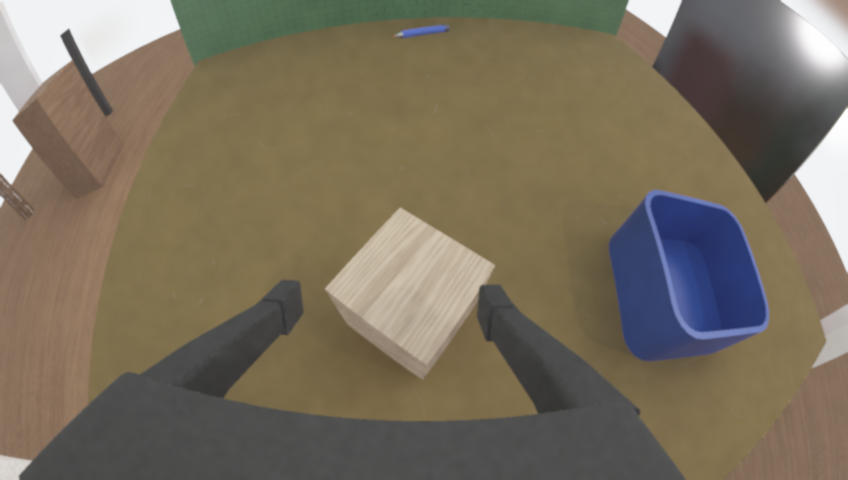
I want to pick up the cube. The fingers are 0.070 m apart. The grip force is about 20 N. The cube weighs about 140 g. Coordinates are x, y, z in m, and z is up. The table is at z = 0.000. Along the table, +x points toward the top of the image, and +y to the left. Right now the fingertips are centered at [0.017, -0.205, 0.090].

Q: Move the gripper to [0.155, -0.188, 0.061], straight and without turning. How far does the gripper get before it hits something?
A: All the way

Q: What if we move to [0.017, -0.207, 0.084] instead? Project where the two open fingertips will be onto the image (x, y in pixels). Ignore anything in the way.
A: [310, 302] and [479, 306]

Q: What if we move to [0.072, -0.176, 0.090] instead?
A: [270, 190] and [406, 189]

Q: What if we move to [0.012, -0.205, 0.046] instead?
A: [327, 335] and [462, 338]

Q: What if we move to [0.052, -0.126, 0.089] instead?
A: [183, 225] and [296, 225]
